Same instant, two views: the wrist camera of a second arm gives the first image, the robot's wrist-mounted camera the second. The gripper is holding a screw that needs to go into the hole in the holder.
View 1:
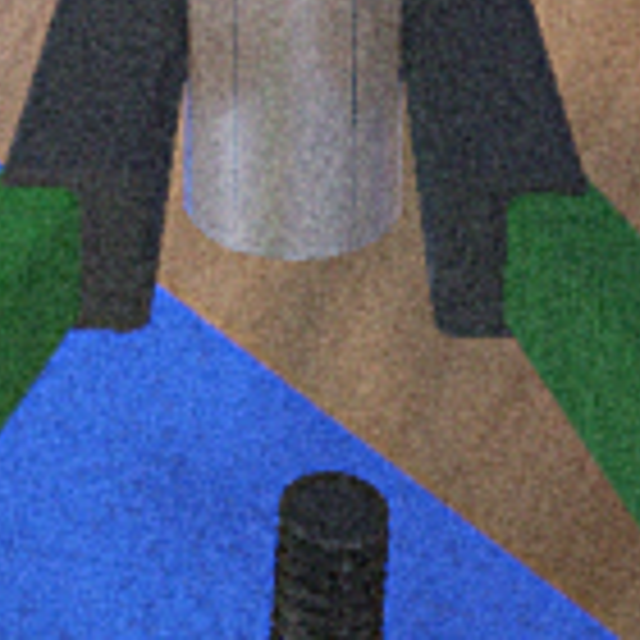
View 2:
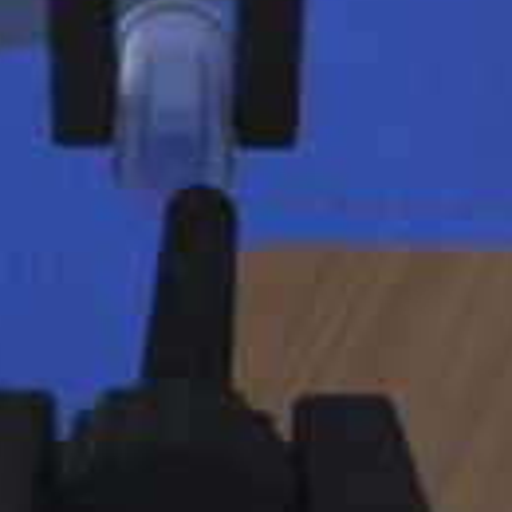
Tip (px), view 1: (334,503)
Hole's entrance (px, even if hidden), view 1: (293,200)
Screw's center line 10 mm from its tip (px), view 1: (327,614)
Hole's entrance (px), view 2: (173,164)
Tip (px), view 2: (201,215)
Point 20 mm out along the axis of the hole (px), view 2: (172,231)
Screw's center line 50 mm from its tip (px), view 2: (180,443)
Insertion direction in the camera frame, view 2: [0.02, -0.35, 0.93]
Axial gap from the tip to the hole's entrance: 24.5 mm
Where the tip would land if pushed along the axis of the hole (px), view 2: (199,133)
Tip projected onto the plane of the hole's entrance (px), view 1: (337,232)
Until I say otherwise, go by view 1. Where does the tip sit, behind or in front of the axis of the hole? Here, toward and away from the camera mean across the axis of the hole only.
In front
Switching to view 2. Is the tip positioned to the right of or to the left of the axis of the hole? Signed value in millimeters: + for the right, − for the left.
3.8
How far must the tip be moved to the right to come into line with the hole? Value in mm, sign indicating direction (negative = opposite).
-3.8
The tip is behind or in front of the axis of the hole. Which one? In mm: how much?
In front, 5.1 mm
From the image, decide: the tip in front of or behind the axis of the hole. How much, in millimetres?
In front, 5.1 mm
